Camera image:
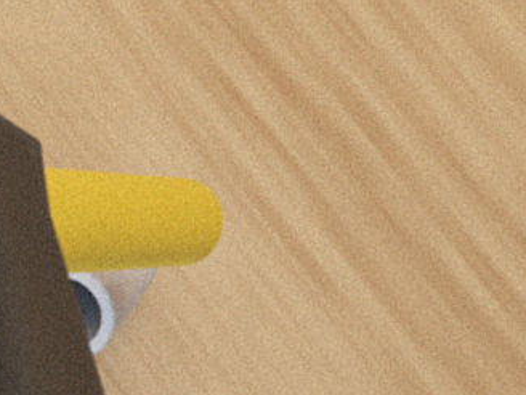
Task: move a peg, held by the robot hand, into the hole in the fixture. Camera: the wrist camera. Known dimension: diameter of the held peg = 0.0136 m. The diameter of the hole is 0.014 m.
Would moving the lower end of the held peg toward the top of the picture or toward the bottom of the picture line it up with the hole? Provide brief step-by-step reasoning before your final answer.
Leading end at (185, 221), hole at (64, 313)
Gap along the axis ≈ 8.4 mm
Pushed straight in, it lands at (196, 208)
Its miss has a component of 124.2 px toward the top of the picture
Scale that way ≈ 5.48 px/mm
Offset = 124.2 / 5.48 = 22.7 mm
Answer: down

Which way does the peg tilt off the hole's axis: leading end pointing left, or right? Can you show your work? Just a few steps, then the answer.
Leading end at (185, 221)
30 mm back along its center line: (84, 221)
If it were straight, that would be at (137, 284)
The difference has a component of 61.3 px left
At about 7.49 px/mm, that's 61.3 / 7.49 = 8.2 mm
Its back end leans asin(8.2 / 30) = 16° that way, so its leading end points right
Answer: right

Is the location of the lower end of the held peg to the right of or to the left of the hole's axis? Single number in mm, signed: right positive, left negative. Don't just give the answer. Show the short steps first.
Leading end at (185, 221), hole at (64, 313)
Gap along the axis ≈ 8.4 mm
Pushed straight in, it lands at (196, 208)
Its miss has a component of 123.7 px right
Scale that way ≈ 5.8 px/mm
Offset = 123.7 / 5.8 = 21.3 mm
Answer: 21.3

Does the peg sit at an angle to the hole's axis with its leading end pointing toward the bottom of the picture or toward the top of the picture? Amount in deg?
13° down

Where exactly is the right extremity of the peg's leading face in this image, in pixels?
(216, 226)

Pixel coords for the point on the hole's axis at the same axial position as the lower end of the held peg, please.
(49, 330)
